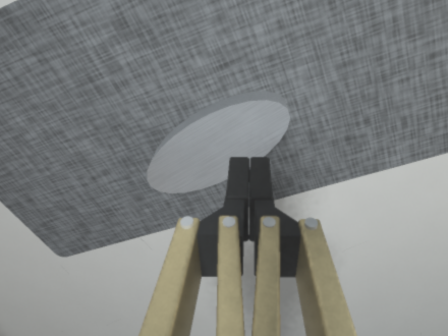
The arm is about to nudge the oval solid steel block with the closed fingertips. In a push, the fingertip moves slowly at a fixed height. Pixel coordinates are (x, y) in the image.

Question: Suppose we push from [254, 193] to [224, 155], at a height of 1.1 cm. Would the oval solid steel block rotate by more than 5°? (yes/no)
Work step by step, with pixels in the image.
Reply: In the image, it goes mostly up.
The center of mass is at [215, 145].
The push's line passes through the center of mass.
Pushing up, through the center of mass, slides it with almost no turn.
Answer: no
